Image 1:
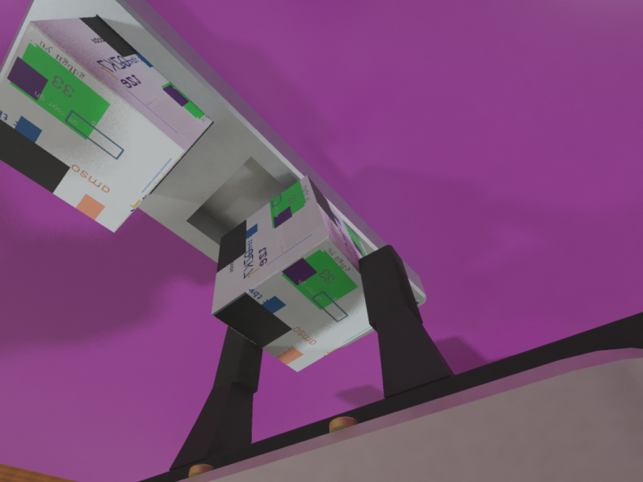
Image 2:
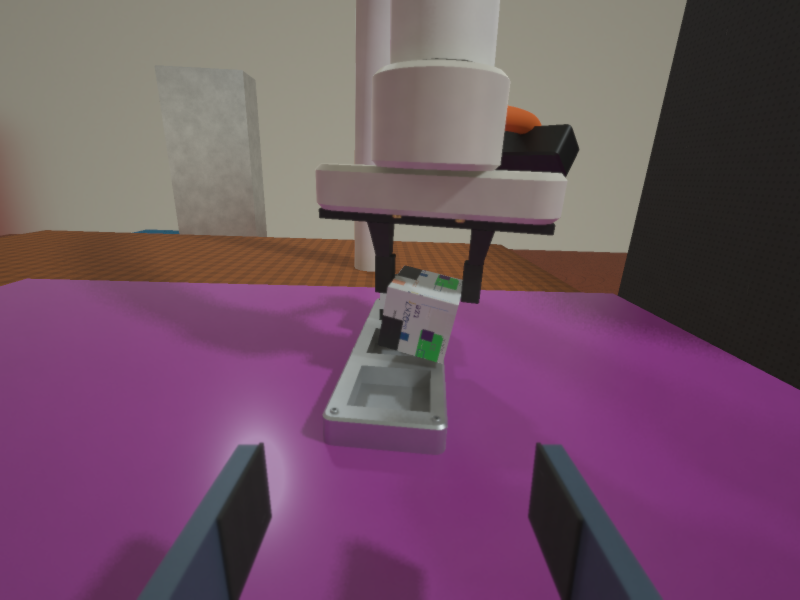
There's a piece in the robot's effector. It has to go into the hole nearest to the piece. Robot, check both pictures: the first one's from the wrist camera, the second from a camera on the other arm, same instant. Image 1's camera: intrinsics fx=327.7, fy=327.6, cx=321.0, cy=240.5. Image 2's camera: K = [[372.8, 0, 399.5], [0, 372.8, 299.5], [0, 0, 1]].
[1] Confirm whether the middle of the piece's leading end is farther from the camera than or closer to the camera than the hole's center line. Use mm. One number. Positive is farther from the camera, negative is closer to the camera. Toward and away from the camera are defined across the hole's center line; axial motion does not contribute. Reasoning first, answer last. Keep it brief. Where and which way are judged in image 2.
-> Image 2: leading end at (416, 338), hole at (401, 341)
Image 1: leading end at (295, 241), hole at (256, 223)
Let g be the gap along the axis, d the offset away from image 2's camera, and s the offset to the right in image 2
s ≈ 10.0 mm
In image 2 it looks 2.3 mm out along the axis: 0.91 g + 0.42 d - 0.01 s = 2.3
In image 1 it looks 16.6 mm across the axis (right is positive): -0.91 d + 0.42 s = 16.6
Solving: g = 8.9 mm, d = -13.6 mm
Answer: -13.6
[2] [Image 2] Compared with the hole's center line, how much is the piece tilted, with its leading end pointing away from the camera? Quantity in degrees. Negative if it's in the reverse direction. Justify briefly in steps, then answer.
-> Leading end at (416, 338)
30 mm back along its center line: (425, 297)
If it were straight, that would be at (418, 294)
The difference has a component of 1.7 px closer to the camera
At about 0.49 px/mm, that's 1.7 / 0.49 = 3.5 mm
Its rear end leans asin(3.5 / 30) = 7° that way, so its leading end points farther from the camera
Answer: 7
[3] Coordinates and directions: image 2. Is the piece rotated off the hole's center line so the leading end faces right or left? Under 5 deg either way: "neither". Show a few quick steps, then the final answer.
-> Leading end at (416, 338)
30 mm back along its center line: (425, 297)
If it were straight, that would be at (418, 294)
The difference has a component of 6.9 px right
At about 1.62 px/mm, that's 6.9 / 1.62 = 4.3 mm
Its rear end leans asin(4.3 / 30) = 8° that way, so its leading end points left
Answer: left
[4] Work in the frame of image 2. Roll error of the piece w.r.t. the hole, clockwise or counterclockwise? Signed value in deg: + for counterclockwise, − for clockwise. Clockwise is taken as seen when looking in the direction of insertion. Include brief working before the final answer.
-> Across its leading end, its midline runs from (386, 330) to (446, 347)
Matched to the hole, that would run from (385, 332) to (446, 345)
So it's rolled about 8° clockwise
Answer: -8
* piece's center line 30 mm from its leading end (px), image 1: (306, 292)
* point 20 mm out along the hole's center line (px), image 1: (248, 253)
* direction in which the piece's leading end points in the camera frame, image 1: [-0.18, -0.56, 0.81]
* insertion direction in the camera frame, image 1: [0.00, -0.59, 0.81]
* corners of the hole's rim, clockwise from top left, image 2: (375, 328), (431, 331), (431, 357), (366, 352)
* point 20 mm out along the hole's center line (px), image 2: (402, 314)
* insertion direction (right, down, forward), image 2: [-0.04, 0.95, 0.32]
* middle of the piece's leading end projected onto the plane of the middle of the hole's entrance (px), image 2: (415, 351)
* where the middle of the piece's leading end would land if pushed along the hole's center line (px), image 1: (297, 228)
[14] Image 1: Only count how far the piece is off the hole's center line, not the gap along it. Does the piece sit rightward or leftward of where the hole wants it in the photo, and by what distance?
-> Rightward, 16.8 mm
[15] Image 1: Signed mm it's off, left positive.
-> -16.8 mm
